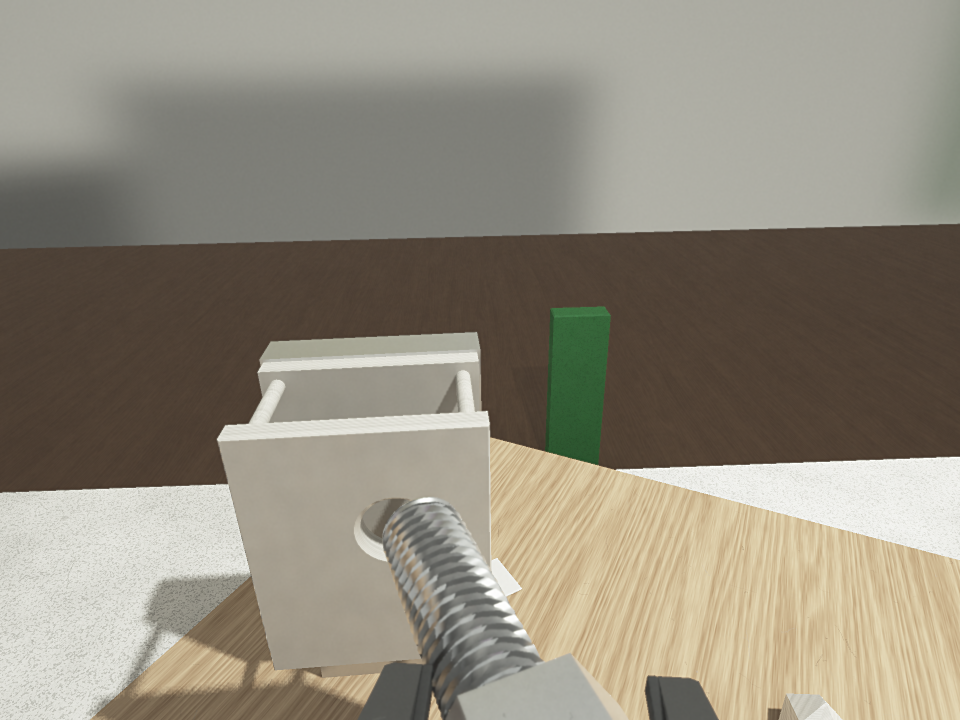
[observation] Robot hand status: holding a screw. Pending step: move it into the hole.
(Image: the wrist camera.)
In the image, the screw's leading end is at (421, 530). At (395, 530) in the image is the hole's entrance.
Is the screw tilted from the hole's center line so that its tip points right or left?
left

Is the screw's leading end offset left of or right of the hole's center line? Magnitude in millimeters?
right, 6.6 mm

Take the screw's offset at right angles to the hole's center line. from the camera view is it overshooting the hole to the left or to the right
to the right

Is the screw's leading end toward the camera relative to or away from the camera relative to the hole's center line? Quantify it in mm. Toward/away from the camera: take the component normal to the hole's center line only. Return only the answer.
toward, 21.0 mm

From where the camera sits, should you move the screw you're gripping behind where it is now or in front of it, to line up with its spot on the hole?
Behind

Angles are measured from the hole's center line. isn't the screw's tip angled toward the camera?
no

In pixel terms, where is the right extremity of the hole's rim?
(431, 531)

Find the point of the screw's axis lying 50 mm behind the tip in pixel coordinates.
(500, 705)

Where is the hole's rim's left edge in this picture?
(359, 530)

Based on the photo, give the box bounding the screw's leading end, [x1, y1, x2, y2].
[384, 497, 456, 561]

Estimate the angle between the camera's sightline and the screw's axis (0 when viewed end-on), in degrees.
39°

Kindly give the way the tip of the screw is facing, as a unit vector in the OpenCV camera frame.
[-0.35, -0.33, 0.87]

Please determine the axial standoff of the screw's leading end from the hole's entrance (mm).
23.5 mm

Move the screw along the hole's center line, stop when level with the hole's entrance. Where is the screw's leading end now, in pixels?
(422, 472)
